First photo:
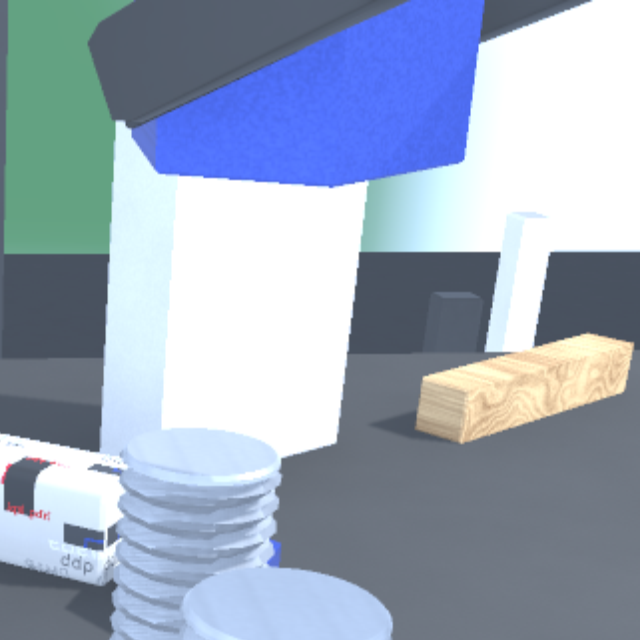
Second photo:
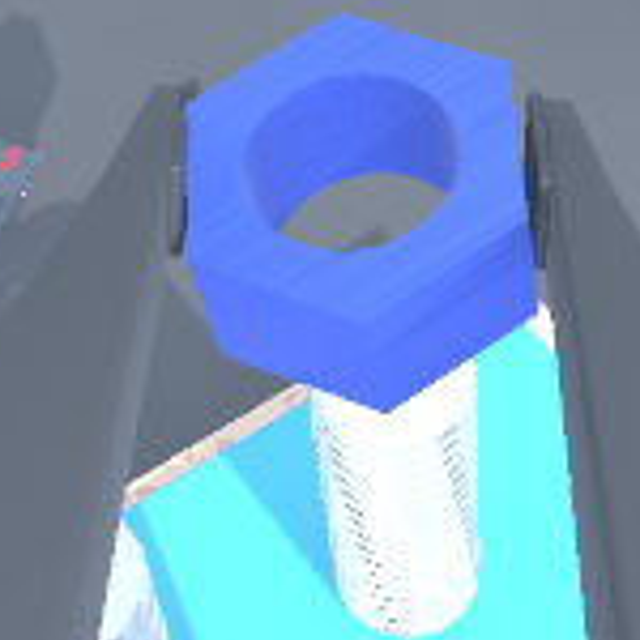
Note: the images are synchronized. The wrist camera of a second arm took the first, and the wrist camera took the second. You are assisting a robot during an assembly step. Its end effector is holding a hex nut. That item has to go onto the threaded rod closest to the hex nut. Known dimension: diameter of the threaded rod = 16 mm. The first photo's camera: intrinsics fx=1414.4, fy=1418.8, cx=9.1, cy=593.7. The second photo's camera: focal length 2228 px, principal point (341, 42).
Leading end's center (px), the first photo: (289, 151)
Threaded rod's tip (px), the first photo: (201, 450)
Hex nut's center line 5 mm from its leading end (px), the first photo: (293, 90)
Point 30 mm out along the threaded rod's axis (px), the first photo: (227, 126)
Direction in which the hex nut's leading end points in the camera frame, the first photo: [0.02, 0.88, 0.47]
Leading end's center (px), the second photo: (373, 257)
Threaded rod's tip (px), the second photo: (390, 370)
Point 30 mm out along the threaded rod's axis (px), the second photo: (375, 185)
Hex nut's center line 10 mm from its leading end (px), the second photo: (357, 186)
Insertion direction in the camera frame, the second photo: [0.06, 0.63, 0.78]
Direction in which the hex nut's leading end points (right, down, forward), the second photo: [0.14, 0.62, 0.77]
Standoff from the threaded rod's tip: 0.028 m
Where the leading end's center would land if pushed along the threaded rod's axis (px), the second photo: (388, 428)
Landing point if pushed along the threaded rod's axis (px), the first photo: (259, 462)
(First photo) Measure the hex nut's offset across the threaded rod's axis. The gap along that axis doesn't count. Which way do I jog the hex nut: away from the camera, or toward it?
away
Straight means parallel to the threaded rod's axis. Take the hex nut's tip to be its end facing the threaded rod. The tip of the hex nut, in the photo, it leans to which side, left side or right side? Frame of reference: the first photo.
right
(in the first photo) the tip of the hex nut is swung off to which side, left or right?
right
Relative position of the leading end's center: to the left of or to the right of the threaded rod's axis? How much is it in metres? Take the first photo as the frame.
Right, 0.006 m
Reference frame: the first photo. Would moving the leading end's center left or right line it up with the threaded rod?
Left
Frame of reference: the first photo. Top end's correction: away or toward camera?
away
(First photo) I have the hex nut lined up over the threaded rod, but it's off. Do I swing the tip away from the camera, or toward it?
Toward the camera.
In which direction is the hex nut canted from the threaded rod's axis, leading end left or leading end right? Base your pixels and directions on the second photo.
Right
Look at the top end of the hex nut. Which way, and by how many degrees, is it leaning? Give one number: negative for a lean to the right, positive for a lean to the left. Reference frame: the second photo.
+4°
